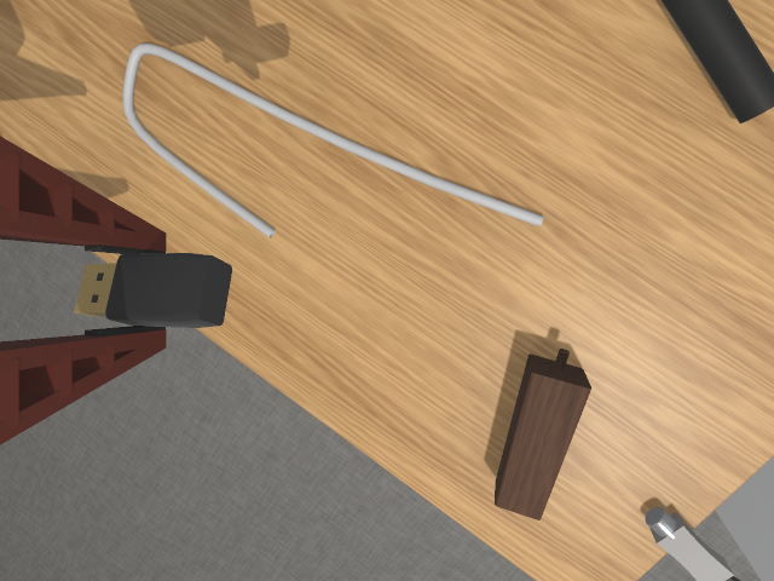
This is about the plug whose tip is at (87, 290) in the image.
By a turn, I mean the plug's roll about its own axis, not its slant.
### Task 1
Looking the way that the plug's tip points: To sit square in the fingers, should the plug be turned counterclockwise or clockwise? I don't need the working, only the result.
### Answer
counterclockwise
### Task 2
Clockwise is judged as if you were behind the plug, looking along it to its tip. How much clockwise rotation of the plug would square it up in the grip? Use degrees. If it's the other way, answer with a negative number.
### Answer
-15
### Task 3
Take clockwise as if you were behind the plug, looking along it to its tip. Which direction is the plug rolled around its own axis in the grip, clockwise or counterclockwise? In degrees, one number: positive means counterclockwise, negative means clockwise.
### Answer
-15
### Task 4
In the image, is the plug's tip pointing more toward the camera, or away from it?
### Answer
away
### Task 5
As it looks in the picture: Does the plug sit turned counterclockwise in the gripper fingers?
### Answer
no
